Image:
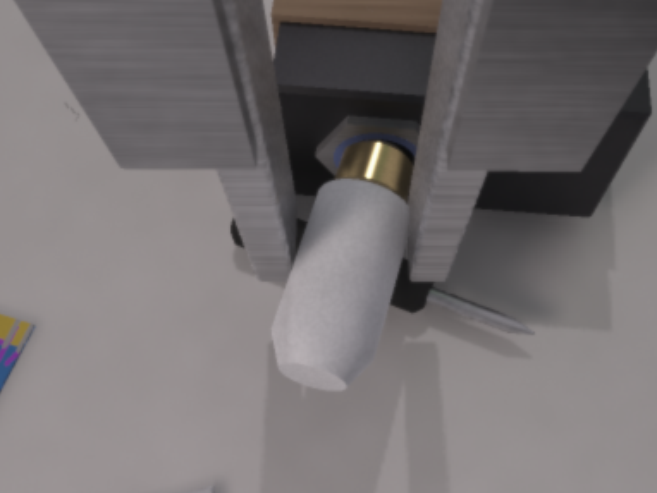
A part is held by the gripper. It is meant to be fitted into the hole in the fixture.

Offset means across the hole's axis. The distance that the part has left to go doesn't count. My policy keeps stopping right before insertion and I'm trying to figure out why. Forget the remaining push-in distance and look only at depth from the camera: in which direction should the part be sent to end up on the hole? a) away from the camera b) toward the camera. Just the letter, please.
a
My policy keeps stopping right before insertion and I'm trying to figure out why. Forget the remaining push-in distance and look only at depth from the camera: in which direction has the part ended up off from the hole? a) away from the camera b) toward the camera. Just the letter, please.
b
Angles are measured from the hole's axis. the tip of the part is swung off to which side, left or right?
right
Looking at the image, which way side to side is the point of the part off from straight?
Right
